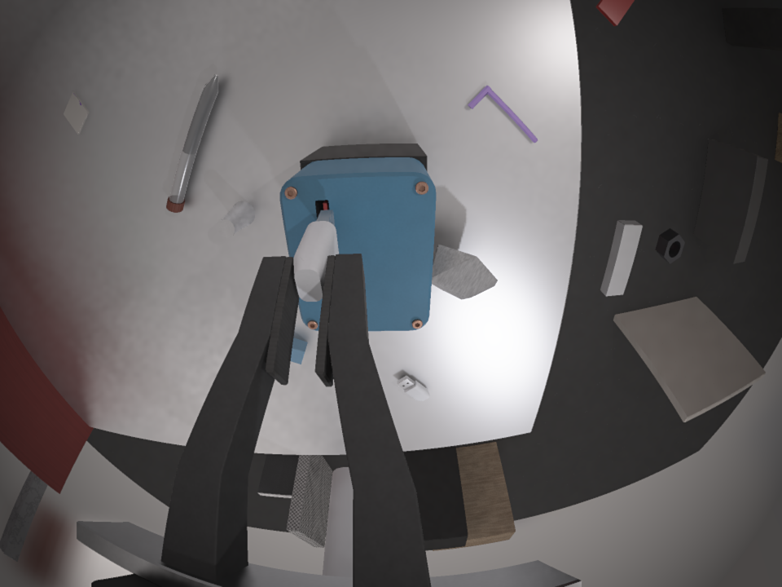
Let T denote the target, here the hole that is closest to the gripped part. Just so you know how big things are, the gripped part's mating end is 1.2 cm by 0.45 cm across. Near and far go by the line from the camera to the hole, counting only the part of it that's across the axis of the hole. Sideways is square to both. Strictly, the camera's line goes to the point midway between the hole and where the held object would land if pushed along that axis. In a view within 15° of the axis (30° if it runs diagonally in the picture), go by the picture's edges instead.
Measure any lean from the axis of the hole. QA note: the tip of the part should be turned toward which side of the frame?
Right

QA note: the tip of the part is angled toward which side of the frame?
Left

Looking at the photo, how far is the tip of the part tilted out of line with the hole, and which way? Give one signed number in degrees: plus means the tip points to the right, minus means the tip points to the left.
-3°

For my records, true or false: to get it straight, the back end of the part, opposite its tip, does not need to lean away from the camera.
True

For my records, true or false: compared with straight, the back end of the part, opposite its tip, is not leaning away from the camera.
False

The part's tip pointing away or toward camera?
toward

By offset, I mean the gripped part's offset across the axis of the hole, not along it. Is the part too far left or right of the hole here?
right

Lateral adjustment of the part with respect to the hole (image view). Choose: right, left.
Left

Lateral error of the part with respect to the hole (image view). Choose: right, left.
Right
